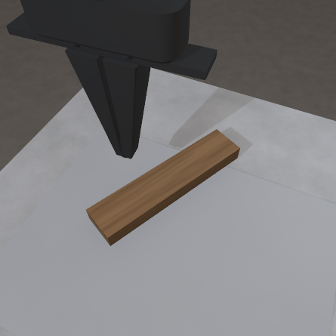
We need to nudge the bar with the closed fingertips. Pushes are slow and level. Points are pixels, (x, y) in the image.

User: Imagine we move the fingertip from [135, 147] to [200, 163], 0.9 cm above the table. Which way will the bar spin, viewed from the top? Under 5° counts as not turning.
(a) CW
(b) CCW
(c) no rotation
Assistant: a
